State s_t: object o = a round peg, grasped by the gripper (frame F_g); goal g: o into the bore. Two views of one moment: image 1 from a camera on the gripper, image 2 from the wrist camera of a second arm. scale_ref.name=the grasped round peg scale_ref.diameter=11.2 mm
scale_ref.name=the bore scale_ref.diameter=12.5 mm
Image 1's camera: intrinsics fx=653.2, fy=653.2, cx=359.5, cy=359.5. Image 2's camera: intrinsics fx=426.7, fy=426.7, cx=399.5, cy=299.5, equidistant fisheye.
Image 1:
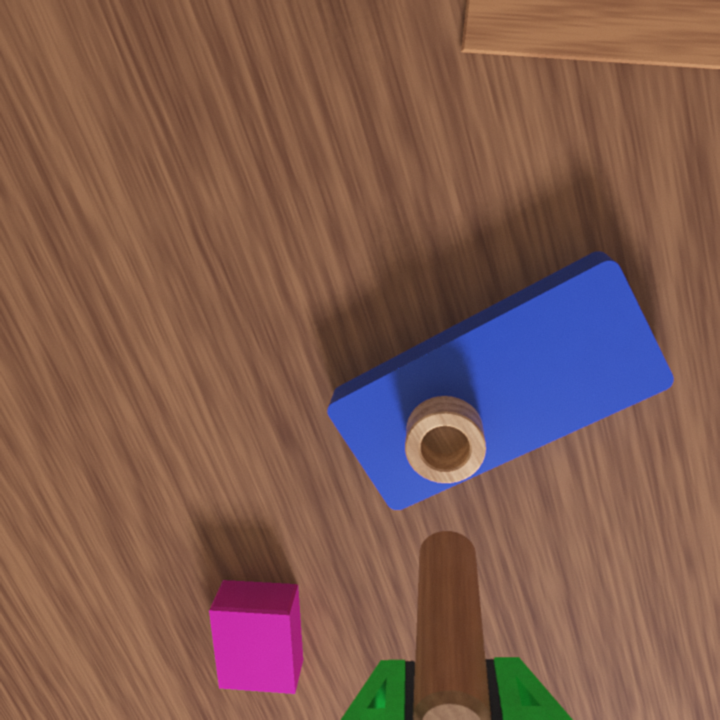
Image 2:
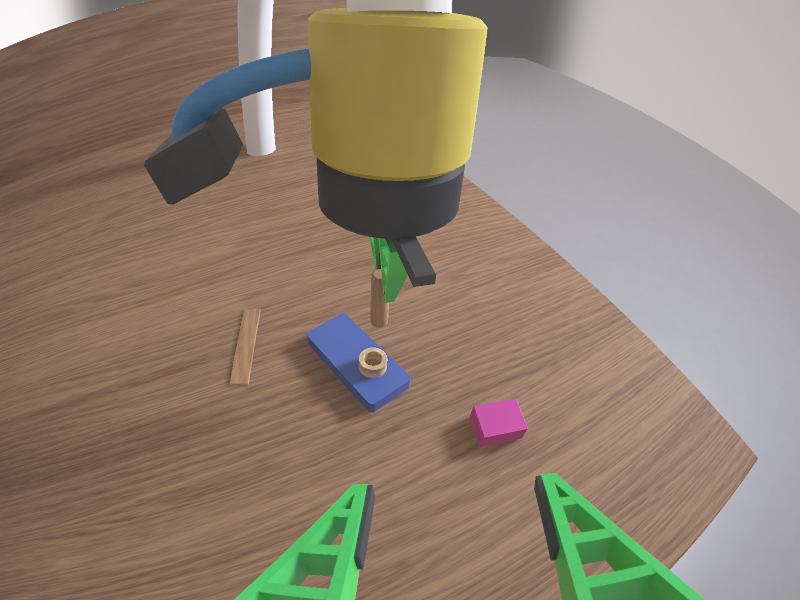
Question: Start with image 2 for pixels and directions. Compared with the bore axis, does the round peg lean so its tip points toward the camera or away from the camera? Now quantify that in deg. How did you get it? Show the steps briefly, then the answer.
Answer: If it were straight, the round peg would be seen about 43° from end-on
It's seen about 43° from end-on
Its back end leans 43 - 43 = 0°
Final answer: 0°
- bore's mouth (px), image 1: [445, 448]
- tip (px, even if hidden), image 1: [447, 550]
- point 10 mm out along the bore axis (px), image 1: [445, 468]
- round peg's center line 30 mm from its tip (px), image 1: [450, 668]
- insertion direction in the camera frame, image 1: [0.11, -0.35, 0.93]
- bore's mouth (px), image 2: [372, 358]
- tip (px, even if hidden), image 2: [379, 322]
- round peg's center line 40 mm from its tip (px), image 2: [381, 274]
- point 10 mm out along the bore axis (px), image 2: [373, 349]
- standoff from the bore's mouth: 36.5 mm
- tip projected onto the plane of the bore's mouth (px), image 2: [377, 357]
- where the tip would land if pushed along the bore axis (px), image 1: [445, 461]
